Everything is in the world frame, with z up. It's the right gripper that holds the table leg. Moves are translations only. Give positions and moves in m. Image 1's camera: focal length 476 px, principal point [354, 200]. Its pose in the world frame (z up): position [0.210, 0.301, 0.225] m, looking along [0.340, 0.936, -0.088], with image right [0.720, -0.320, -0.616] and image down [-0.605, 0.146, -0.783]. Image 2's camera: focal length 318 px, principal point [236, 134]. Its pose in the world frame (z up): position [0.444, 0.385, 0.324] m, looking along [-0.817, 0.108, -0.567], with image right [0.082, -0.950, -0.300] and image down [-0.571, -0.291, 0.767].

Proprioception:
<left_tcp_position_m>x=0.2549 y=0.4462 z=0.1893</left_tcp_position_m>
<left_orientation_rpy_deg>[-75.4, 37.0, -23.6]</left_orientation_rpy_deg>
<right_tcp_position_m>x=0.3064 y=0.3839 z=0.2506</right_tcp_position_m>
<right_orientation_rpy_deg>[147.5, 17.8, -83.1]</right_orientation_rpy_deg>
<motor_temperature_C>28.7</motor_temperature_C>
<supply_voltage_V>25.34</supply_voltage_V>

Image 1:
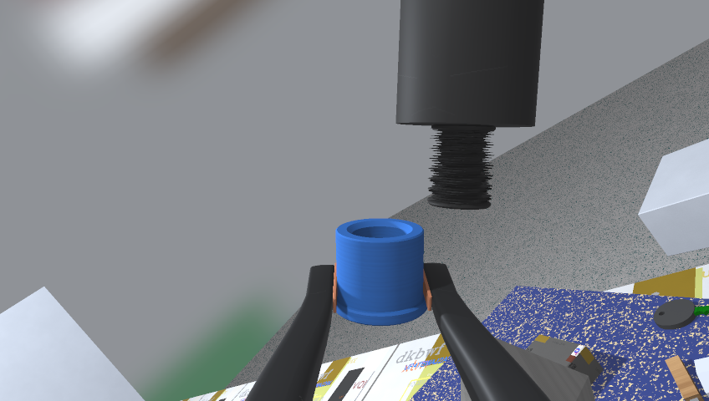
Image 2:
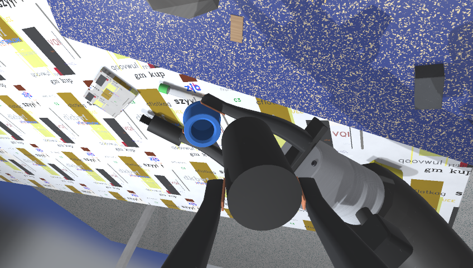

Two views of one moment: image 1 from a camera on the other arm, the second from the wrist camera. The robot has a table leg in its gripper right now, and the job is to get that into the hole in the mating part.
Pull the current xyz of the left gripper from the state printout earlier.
x=0.2549 y=0.4462 z=0.1893
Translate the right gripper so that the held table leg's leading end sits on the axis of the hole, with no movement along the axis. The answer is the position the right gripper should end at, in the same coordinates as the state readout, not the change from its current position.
x=0.3027 y=0.4090 z=0.2635
